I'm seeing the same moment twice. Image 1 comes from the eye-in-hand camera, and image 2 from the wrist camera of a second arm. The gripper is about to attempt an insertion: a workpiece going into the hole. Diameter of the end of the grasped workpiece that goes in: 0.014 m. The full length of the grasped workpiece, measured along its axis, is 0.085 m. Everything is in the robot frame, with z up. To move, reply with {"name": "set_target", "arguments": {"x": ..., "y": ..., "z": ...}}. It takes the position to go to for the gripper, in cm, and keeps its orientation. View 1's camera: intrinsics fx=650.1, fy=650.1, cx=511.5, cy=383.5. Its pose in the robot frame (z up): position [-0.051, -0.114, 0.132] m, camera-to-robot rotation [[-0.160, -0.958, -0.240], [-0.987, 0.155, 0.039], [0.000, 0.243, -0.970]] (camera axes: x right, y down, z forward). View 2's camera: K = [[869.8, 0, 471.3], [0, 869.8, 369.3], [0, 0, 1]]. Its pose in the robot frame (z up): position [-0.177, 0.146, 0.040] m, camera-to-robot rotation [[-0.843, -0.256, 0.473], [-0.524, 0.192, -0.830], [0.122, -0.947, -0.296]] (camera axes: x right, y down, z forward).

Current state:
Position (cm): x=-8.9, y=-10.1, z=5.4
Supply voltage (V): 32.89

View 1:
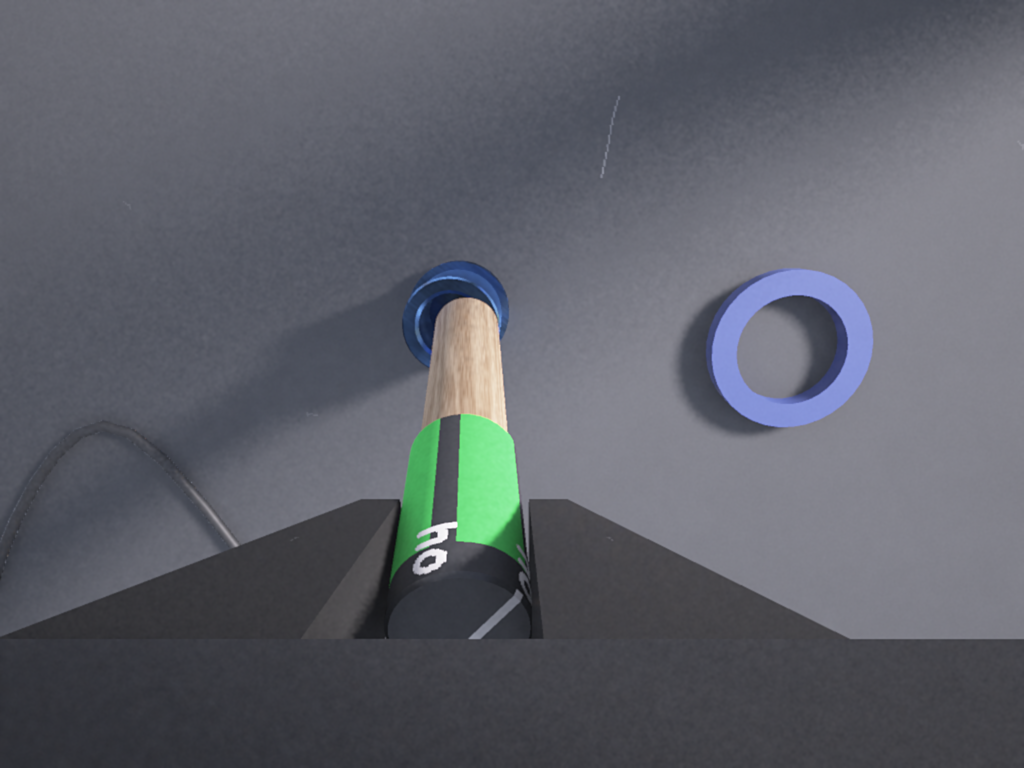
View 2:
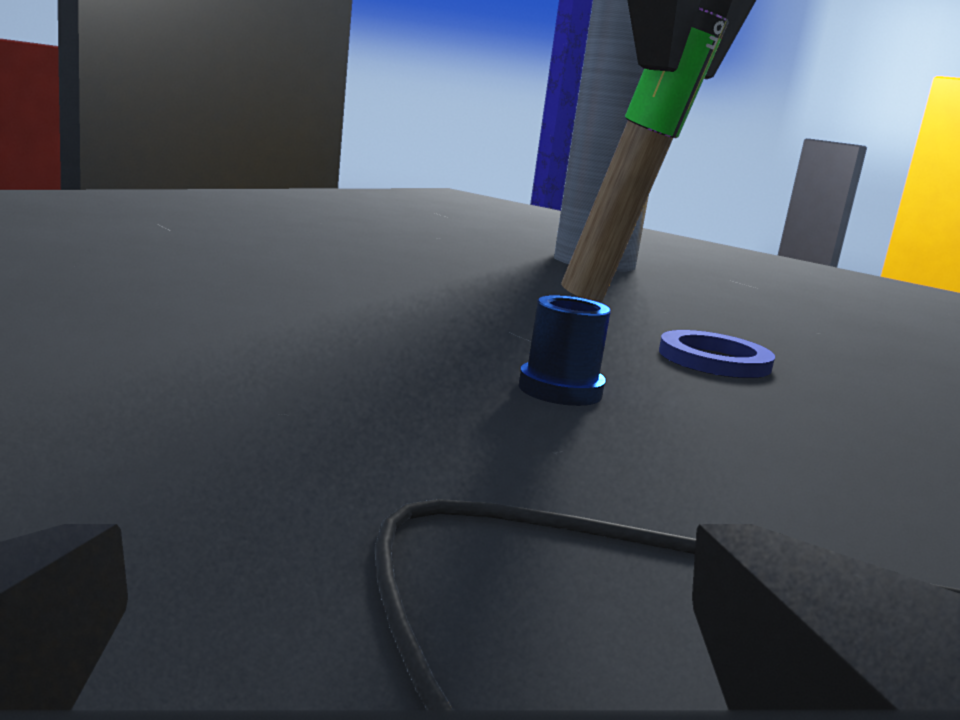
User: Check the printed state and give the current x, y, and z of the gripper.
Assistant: x=-8.9, y=-10.1, z=5.4
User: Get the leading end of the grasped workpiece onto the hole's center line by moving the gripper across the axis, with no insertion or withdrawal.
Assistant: {"name": "set_target", "arguments": {"x": -8.9, "y": -9.7, "z": 5.4}}
